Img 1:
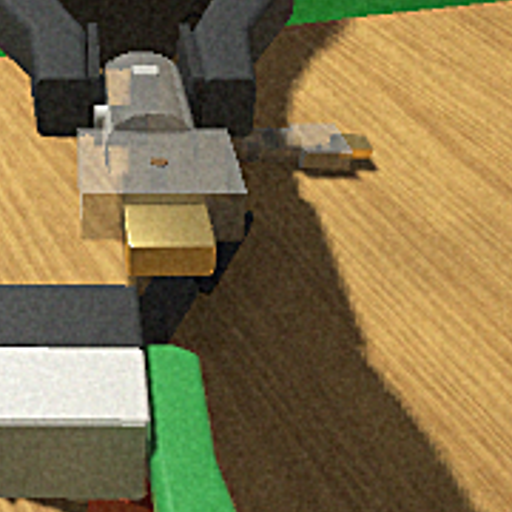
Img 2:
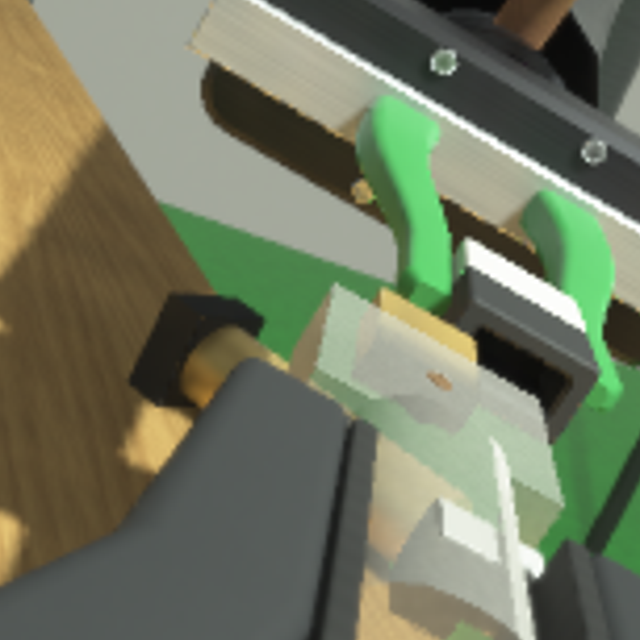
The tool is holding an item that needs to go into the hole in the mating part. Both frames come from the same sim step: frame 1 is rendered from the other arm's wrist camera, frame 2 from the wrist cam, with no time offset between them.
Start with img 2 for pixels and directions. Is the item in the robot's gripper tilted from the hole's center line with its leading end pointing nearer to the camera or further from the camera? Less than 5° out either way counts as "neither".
neither
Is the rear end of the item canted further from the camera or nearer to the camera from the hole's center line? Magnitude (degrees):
further, 1°
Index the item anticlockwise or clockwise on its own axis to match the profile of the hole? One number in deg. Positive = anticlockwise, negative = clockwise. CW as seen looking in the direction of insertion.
0
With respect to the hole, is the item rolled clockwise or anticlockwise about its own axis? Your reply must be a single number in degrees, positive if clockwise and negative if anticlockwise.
0
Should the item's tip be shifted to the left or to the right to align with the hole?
right
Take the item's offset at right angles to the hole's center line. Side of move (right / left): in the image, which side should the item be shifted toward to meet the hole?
Right
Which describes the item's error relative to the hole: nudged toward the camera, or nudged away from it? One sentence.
It's nudged toward the camera.
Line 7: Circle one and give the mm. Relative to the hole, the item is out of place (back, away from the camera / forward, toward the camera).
Forward, toward the camera, 9.5 mm
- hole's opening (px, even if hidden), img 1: (63, 320)
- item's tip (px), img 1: (171, 260)
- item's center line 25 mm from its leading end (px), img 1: (154, 168)
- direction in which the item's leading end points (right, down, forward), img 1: [0.02, 0.55, -0.83]
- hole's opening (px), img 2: (512, 373)
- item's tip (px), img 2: (417, 330)
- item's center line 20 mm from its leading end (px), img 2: (416, 416)
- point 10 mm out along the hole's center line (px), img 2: (519, 411)
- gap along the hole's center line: 10.0 mm
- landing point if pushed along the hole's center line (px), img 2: (418, 298)
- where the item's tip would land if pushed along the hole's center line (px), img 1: (178, 306)
